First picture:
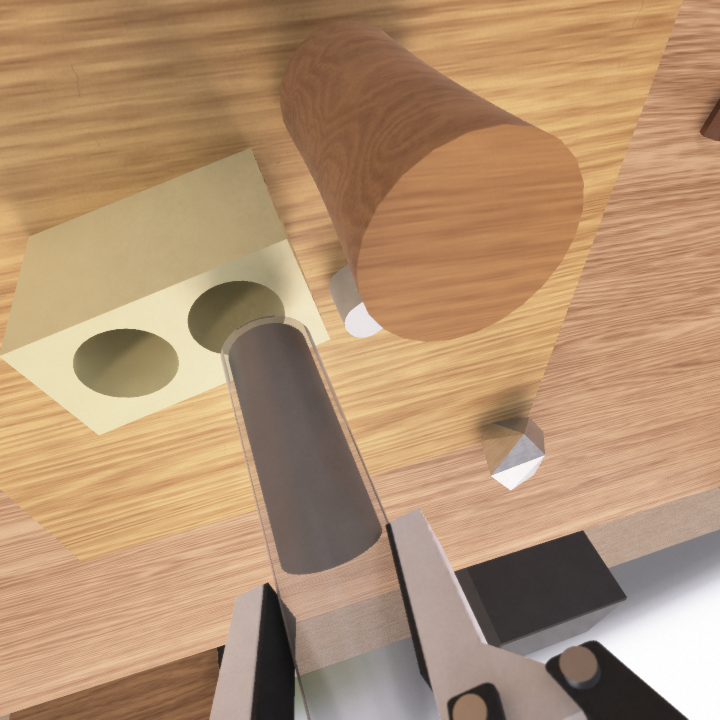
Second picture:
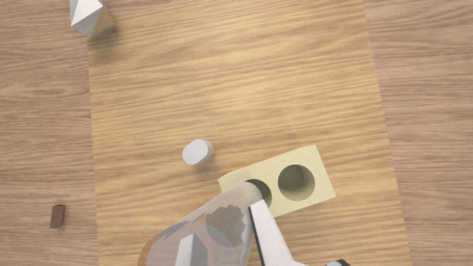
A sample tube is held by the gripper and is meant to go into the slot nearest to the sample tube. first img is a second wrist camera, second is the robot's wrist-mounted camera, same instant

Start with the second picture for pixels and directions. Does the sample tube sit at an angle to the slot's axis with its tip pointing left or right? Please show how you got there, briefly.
Tip at (244, 199)
50 mm back along its center line: (234, 214)
If it were straight, that would be at (237, 217)
The difference has a component of 3.6 px left
At about 1.69 px/mm, that's 3.6 / 1.69 = 2.1 mm
Its tail end leans asin(2.1 / 50) = 2° that way, so its tip points right
Answer: Right

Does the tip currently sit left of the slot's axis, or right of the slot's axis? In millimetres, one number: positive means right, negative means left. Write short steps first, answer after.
Tip at (244, 199), slot at (253, 197)
Gap along the axis ≈ 14.7 mm
Pushed straight in, it lands at (246, 196)
Its miss has a component of 7.8 px left
Scale that way ≈ 1.15 px/mm
Offset = 7.8 / 1.15 = 6.8 mm
Answer: -6.8

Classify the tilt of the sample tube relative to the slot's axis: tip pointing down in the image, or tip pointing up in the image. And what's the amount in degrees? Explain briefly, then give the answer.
Tip at (244, 199)
50 mm back along its center line: (234, 214)
If it were straight, that would be at (237, 217)
The difference has a component of 2.8 px up in the image
At about 1.75 px/mm, that's 2.8 / 1.75 = 1.6 mm
Its tail end leans asin(1.6 / 50) = 2° that way, so its tip points down in the image
Answer: Down, 2°
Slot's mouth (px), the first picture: (237, 320)
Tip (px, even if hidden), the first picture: (267, 348)
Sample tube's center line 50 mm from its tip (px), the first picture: (312, 486)
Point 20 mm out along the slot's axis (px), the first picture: (247, 362)
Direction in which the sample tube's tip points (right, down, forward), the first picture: [-0.34, -0.71, 0.62]
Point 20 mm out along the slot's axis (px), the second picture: (252, 202)
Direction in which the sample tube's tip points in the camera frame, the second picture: [0.16, 0.12, 0.98]
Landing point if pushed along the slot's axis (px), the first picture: (258, 318)

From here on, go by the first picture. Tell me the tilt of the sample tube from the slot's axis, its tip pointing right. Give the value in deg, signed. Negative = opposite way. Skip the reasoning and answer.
-2

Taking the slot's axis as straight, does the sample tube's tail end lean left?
No
